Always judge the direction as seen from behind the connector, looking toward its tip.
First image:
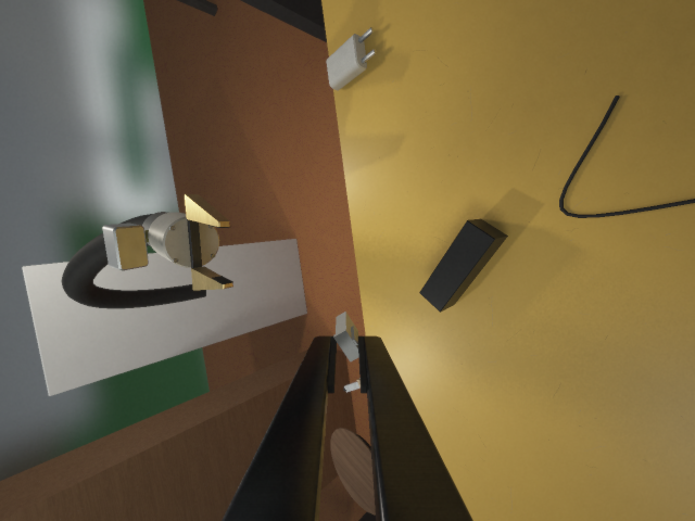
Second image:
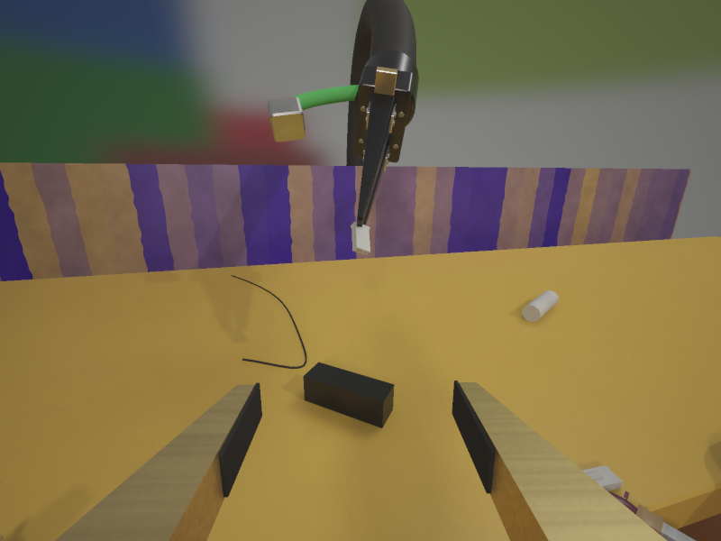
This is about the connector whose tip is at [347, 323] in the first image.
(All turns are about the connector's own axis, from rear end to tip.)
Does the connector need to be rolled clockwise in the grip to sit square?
yes

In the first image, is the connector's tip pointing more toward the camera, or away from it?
away

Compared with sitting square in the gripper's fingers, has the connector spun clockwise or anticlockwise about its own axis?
anticlockwise
